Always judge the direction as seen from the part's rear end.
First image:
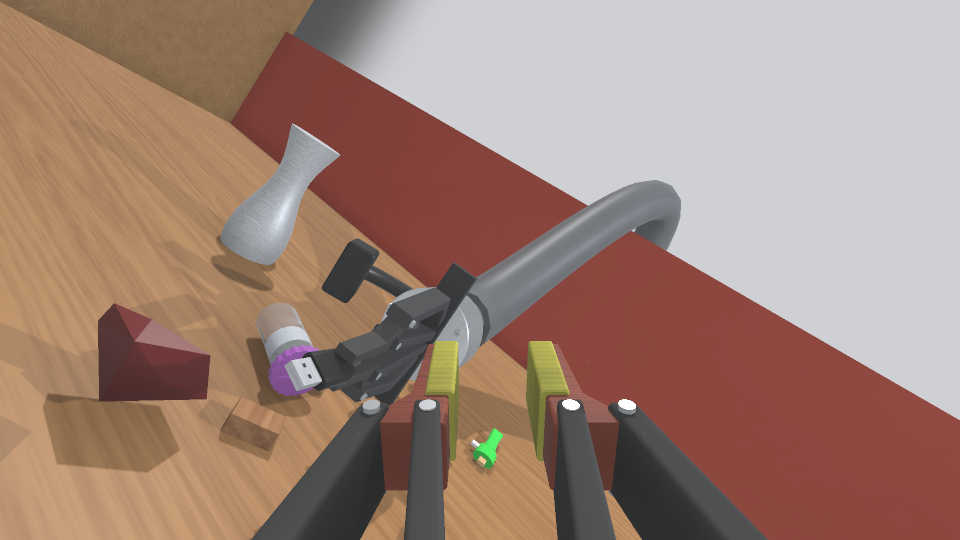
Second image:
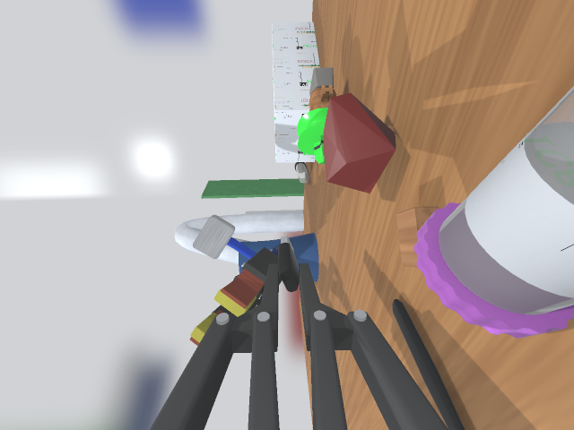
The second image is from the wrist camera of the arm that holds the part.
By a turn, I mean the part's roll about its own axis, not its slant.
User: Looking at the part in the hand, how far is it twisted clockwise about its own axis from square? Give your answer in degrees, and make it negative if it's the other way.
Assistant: -21
